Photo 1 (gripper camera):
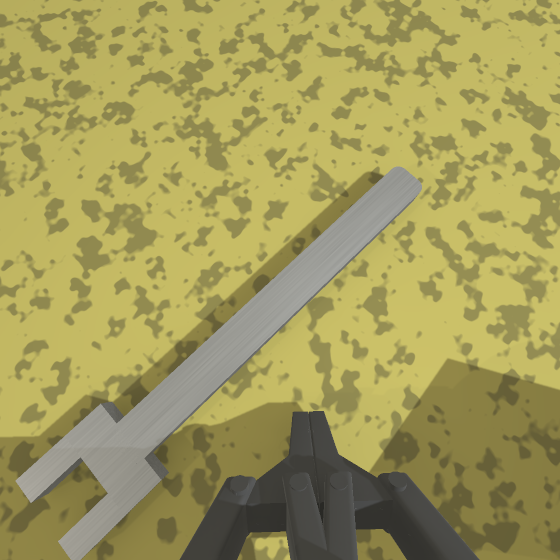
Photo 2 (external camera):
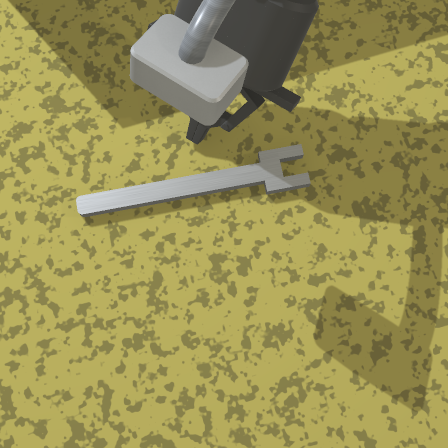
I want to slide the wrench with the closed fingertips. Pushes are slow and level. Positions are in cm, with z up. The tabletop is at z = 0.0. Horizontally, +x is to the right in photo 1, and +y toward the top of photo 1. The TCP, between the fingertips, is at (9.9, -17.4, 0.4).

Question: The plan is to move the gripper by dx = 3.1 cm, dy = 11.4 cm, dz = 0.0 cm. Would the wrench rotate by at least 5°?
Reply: Yes
